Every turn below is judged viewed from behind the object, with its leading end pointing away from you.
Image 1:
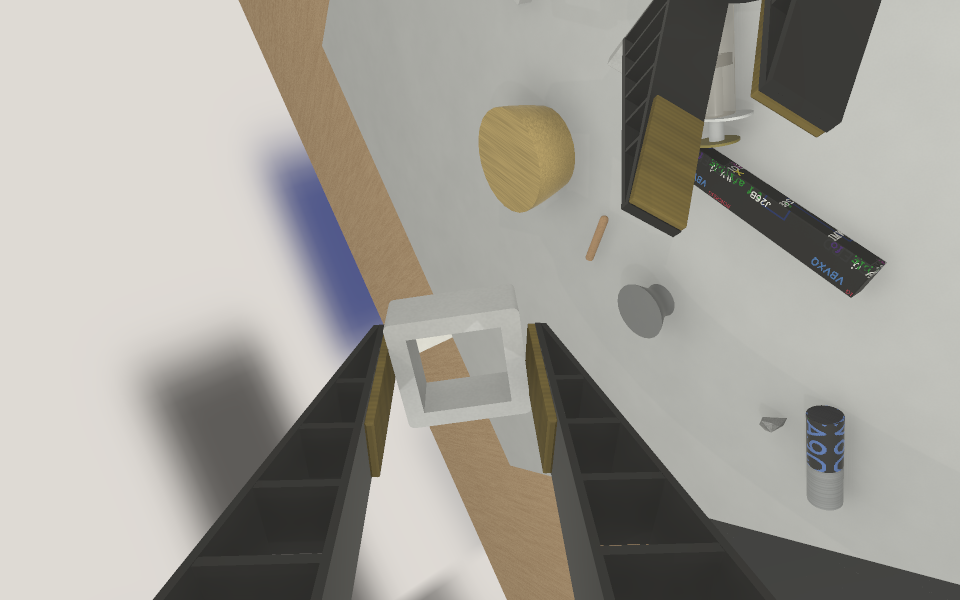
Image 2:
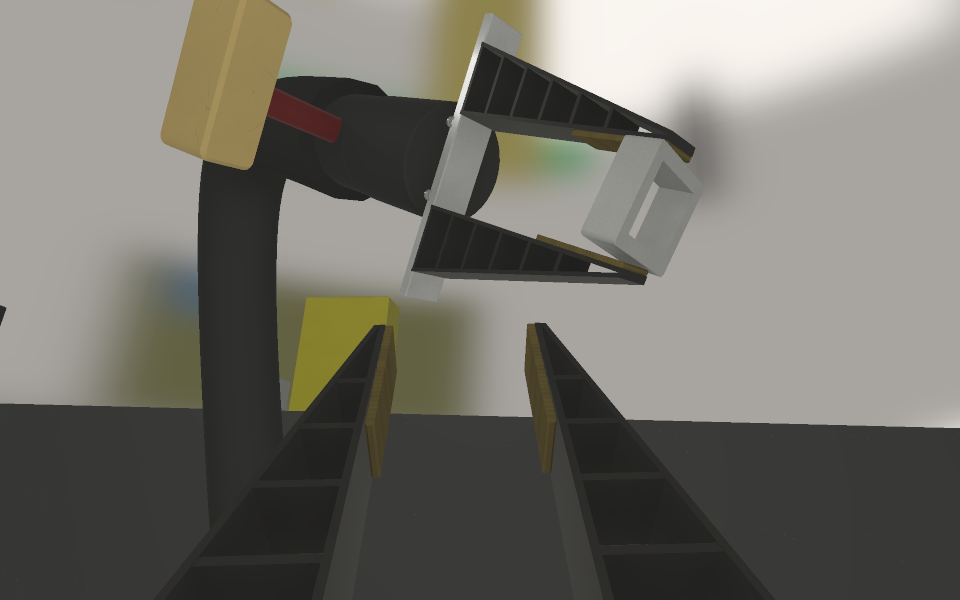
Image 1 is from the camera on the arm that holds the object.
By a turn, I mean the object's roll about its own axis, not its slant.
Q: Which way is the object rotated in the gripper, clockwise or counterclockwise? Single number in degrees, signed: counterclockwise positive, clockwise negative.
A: 9
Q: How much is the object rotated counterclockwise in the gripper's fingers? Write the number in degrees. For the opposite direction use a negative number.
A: 9
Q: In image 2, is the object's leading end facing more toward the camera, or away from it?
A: toward
